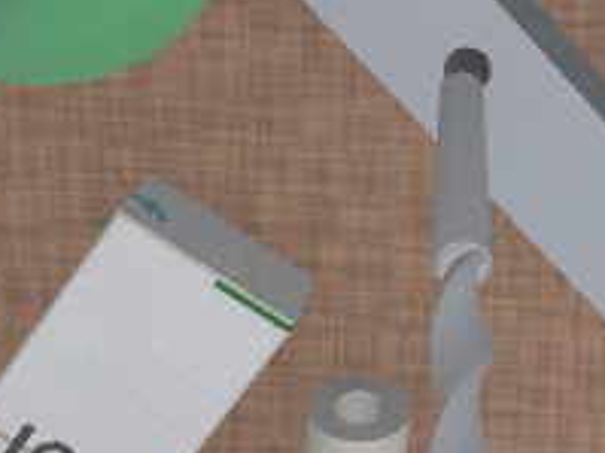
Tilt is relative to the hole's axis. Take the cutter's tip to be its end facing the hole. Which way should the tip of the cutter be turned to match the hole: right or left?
Right

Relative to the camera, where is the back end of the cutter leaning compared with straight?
Away from the camera

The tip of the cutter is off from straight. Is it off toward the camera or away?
toward

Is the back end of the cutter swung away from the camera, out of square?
Yes

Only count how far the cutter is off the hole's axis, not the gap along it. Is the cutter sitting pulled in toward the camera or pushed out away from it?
Pushed out away from the camera, 1.5 mm.
